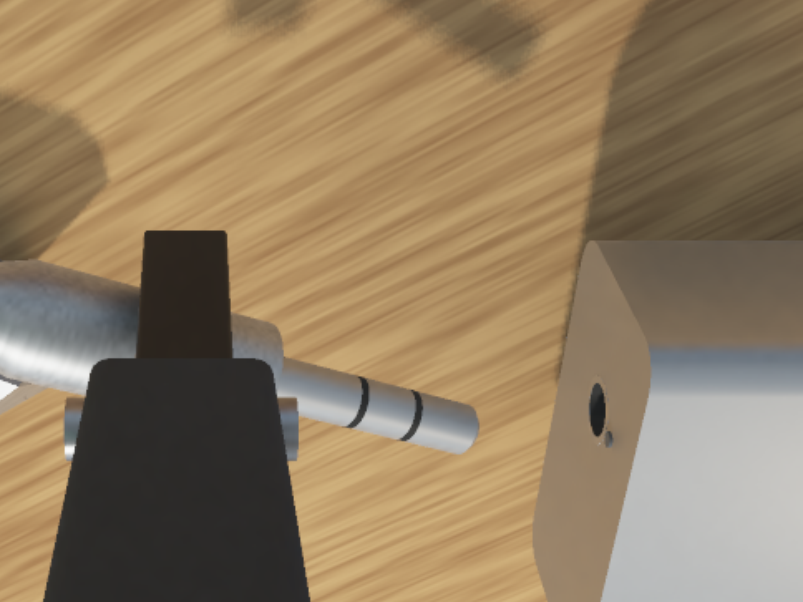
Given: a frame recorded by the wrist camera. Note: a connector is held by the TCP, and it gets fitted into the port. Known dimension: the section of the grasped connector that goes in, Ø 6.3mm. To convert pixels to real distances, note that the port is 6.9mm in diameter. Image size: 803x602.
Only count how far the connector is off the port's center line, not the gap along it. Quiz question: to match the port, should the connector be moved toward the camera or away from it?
Away from it
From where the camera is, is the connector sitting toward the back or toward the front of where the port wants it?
front
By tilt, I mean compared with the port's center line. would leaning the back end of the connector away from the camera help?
yes
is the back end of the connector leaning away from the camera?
no
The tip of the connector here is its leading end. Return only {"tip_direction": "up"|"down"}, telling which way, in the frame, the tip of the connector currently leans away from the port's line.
{"tip_direction": "down"}
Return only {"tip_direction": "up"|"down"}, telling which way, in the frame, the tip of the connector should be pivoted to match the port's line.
{"tip_direction": "up"}
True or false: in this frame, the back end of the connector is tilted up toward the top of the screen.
True
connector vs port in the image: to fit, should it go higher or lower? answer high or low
high
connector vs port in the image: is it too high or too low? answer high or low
low
